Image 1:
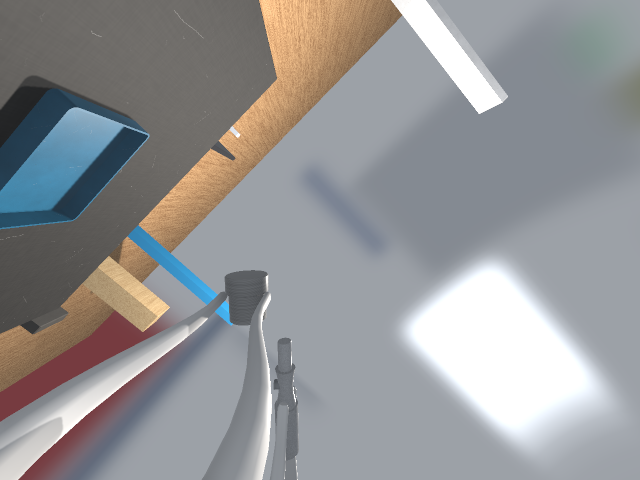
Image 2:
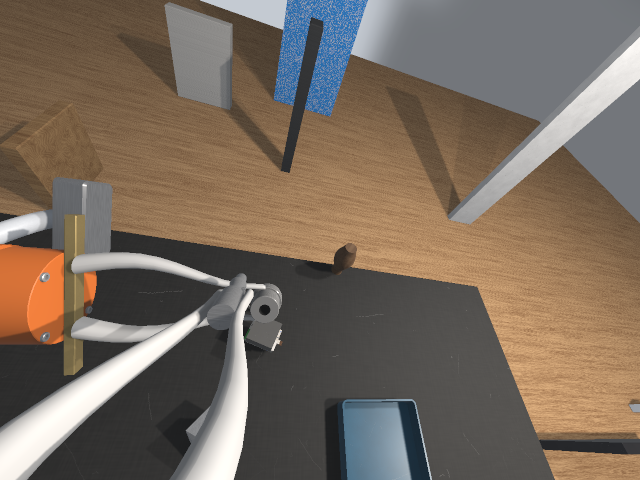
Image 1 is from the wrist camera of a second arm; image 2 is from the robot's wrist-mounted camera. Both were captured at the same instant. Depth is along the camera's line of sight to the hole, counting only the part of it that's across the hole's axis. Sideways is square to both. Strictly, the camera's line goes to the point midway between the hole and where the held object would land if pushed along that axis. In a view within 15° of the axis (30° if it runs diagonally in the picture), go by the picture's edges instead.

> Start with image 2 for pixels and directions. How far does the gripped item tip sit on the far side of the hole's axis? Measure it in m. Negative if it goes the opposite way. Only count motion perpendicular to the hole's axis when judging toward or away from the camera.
-0.017
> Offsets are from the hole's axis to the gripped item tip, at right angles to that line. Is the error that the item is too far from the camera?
No
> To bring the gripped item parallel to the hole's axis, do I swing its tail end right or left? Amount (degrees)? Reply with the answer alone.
Left, 1.4°
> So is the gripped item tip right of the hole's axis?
No
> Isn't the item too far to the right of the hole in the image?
No
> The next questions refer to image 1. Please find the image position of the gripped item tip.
x=284, y=341
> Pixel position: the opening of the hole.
x=248, y=318
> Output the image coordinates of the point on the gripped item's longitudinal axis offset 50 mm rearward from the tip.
x=287, y=436
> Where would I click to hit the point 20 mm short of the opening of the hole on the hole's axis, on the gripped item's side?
x=249, y=353
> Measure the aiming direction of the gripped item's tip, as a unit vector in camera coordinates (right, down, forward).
[-0.01, -0.99, -0.12]
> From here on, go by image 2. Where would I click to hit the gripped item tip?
x=241, y=278
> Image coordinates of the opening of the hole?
x=264, y=310
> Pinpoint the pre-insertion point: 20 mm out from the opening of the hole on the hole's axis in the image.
x=262, y=323
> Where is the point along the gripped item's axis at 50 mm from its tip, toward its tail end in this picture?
x=225, y=309
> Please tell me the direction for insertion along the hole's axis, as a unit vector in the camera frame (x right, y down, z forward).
[-0.14, -0.13, 0.98]
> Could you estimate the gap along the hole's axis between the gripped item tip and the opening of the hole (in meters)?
0.005 m
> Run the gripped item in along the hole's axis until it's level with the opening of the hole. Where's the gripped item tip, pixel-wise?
x=242, y=276
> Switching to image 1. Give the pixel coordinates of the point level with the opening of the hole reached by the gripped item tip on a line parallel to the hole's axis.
x=284, y=331
